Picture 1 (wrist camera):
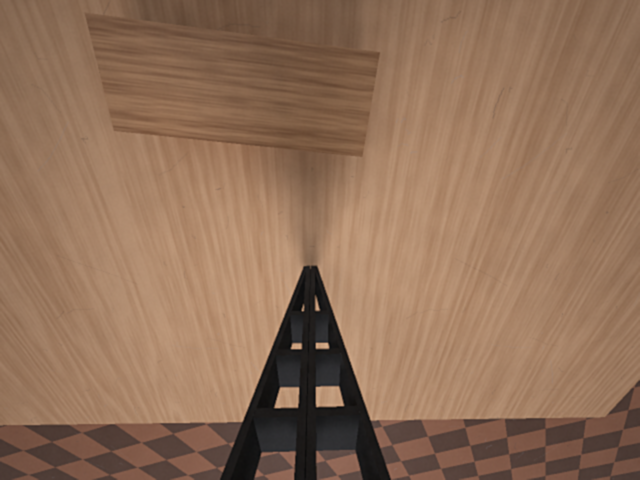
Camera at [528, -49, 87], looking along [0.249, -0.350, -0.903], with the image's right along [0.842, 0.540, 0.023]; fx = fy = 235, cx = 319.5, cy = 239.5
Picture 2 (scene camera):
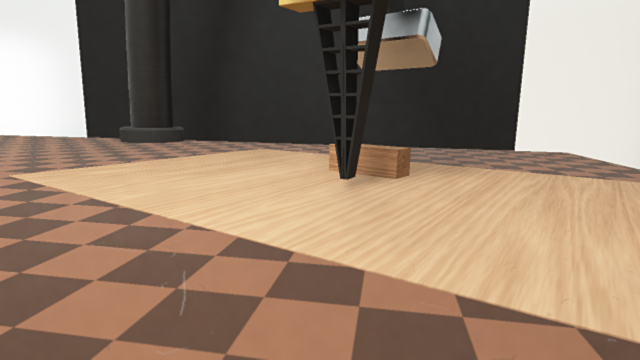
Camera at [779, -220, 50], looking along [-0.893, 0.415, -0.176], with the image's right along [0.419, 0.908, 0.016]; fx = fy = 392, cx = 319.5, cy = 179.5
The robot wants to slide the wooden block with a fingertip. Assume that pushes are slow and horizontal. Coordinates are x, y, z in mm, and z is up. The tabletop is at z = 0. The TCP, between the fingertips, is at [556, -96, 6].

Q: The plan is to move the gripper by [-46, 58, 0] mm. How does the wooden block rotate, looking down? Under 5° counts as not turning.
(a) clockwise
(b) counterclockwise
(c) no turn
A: b

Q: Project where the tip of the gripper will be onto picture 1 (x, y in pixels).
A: [281, 54]

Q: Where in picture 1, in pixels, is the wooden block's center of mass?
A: [251, 98]

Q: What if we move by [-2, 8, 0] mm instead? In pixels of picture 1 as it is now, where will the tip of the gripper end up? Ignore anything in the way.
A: [316, 261]

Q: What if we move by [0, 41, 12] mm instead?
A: [382, 203]

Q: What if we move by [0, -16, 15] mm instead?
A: [288, 328]
